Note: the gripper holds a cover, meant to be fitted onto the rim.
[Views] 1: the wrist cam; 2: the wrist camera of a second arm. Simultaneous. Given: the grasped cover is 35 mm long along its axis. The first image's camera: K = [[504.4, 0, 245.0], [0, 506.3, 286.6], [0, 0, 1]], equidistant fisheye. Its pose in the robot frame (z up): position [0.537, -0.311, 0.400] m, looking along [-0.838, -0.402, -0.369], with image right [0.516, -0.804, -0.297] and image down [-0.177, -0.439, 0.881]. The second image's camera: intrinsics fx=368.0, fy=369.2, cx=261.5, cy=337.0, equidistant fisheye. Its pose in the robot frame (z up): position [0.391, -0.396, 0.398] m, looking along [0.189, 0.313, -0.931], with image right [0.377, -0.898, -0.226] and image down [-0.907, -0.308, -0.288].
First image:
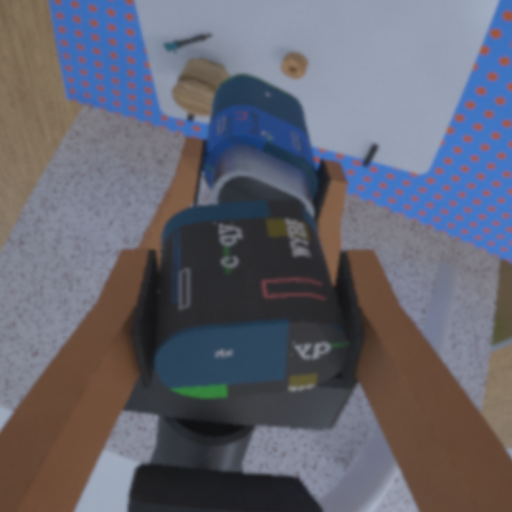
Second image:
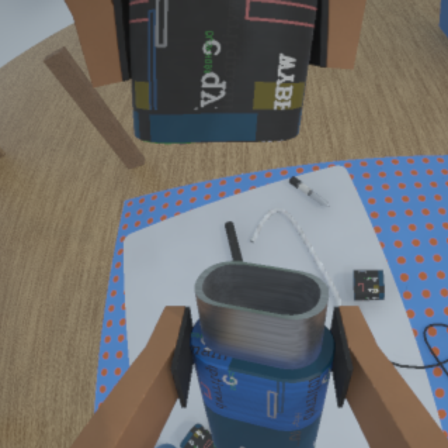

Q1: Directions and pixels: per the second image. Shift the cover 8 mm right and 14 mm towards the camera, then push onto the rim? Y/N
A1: No. Swing the cover's back end 5 deg left and 3 deg away from the camera, pivoting on its leading end. Twist it 29 deg clockwise, as seen from its back end. Then make that move, and push it straight on.
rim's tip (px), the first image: x=262, y=207
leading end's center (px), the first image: x=239, y=239
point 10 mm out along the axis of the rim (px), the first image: x=263, y=226
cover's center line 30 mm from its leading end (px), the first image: x=250, y=342
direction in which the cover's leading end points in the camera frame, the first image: [-0.08, -0.72, 0.69]
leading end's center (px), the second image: x=216, y=128
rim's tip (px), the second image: x=260, y=287
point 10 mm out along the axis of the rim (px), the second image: x=260, y=251
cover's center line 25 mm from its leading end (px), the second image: x=222, y=17
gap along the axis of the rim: 35 mm
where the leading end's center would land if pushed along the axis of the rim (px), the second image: x=226, y=257
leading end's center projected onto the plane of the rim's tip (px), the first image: x=241, y=165

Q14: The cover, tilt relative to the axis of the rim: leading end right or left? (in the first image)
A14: left

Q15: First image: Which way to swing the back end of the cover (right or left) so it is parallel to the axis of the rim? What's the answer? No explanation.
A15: left

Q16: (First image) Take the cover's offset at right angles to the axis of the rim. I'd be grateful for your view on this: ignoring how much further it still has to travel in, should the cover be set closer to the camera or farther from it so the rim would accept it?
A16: farther
